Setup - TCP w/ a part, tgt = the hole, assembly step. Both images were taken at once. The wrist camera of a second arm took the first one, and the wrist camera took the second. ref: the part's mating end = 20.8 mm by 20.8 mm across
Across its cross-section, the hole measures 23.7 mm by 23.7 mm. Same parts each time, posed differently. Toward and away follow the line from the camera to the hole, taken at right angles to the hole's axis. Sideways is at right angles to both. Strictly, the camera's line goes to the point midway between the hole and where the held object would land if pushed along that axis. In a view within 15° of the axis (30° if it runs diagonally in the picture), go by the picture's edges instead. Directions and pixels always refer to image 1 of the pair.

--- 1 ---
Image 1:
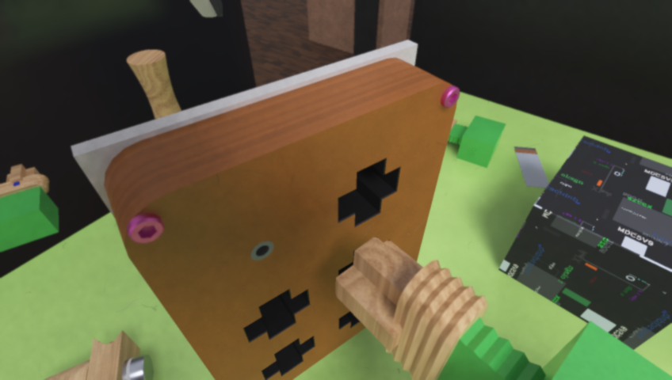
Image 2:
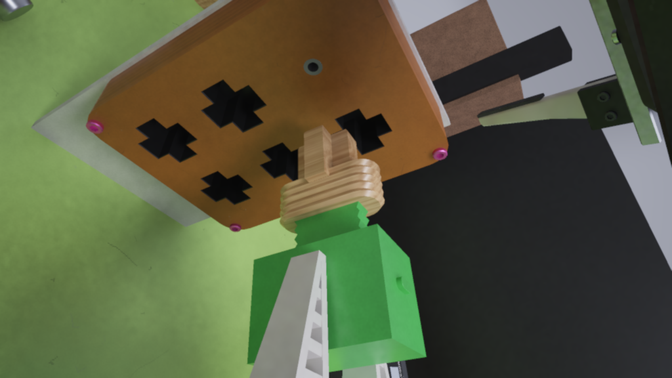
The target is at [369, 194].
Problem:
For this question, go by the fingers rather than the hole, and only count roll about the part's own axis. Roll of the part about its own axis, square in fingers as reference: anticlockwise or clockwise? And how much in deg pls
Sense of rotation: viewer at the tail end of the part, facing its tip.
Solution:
0°
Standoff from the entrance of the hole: 15.7 mm

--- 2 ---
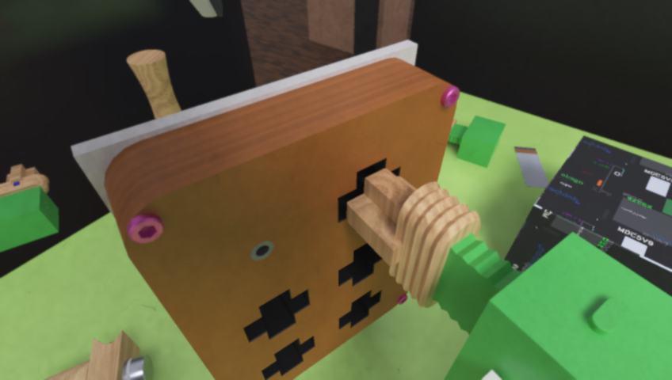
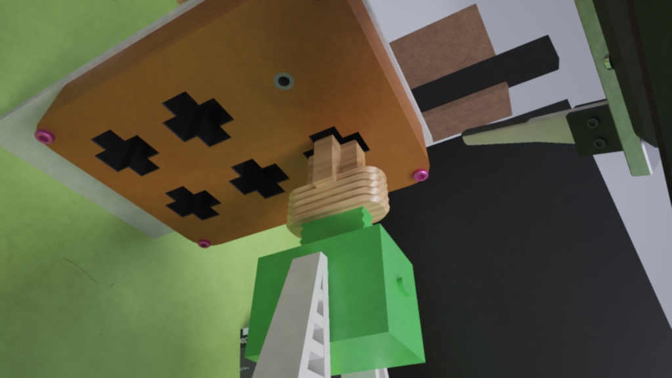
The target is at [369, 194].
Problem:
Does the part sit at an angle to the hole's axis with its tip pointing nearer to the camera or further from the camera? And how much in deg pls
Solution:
0°
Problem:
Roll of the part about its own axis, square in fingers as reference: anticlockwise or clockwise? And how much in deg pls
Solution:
0°
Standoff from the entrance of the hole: 1.4 mm

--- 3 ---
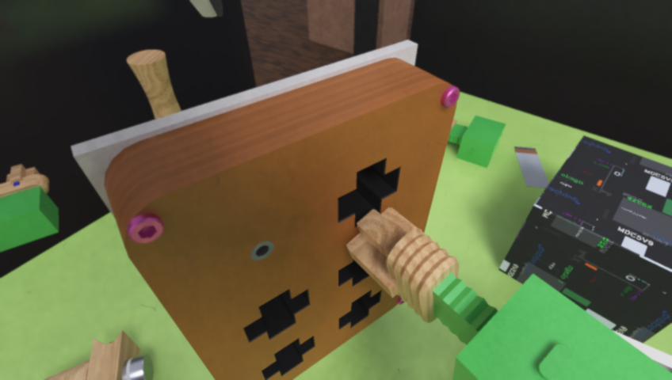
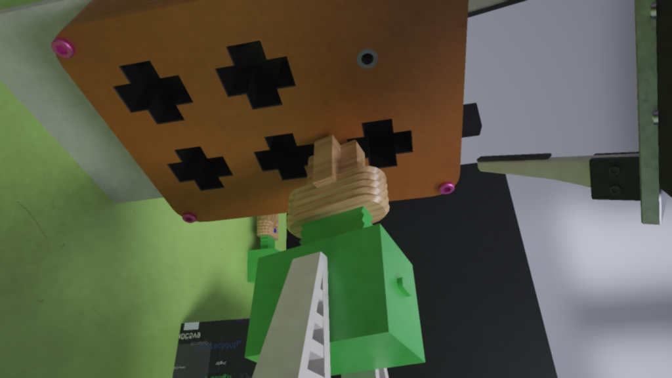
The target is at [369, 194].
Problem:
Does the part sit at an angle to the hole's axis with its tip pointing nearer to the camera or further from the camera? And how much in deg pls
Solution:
2° nearer
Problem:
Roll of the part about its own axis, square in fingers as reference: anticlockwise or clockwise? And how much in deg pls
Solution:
0°
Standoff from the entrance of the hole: 0.8 mm

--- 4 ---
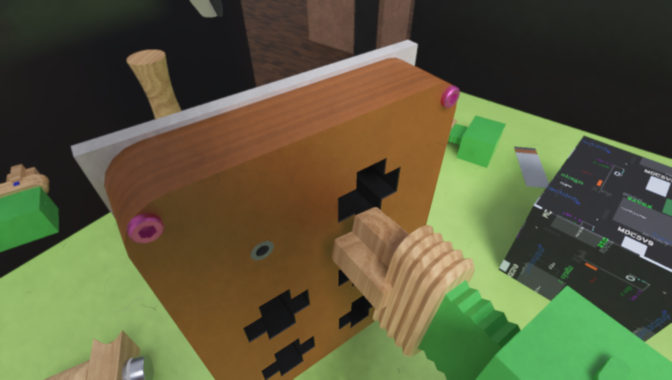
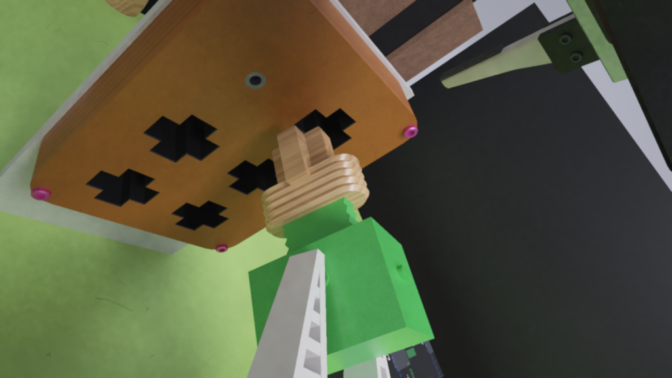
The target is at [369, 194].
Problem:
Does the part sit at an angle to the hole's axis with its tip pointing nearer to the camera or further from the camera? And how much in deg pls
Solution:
1° nearer
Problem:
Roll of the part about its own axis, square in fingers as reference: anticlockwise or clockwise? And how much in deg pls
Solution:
1° anticlockwise
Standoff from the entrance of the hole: 7.5 mm

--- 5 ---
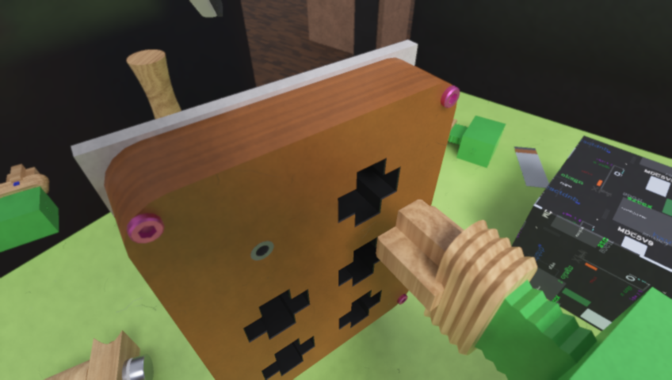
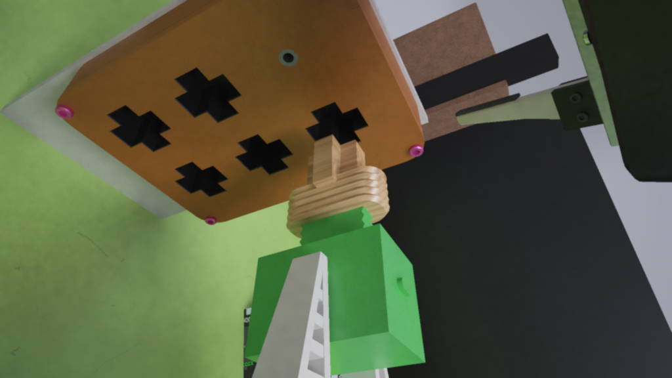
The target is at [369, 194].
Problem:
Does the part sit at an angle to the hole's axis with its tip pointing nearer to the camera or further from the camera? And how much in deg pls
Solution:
0°
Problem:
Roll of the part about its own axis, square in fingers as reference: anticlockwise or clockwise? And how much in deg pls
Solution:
0°
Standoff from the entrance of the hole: 16.7 mm

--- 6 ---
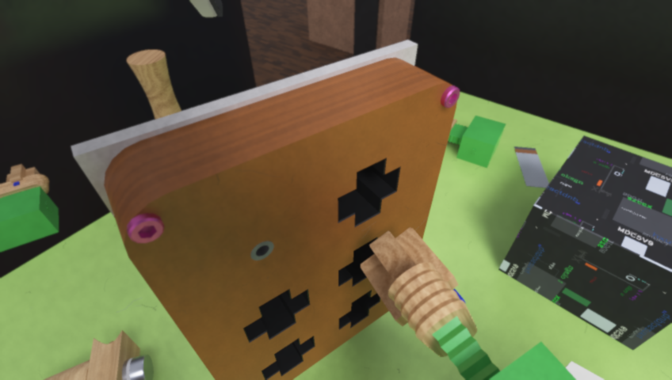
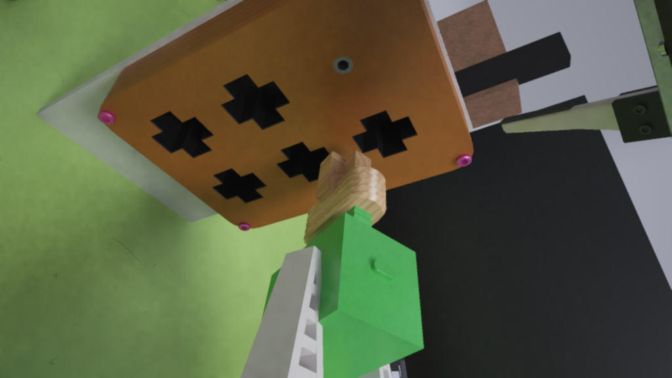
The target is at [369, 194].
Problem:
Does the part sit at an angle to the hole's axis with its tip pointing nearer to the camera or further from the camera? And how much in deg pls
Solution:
5° further
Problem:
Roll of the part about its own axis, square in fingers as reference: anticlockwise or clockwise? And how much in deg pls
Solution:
26° anticlockwise
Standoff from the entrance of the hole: 11.0 mm
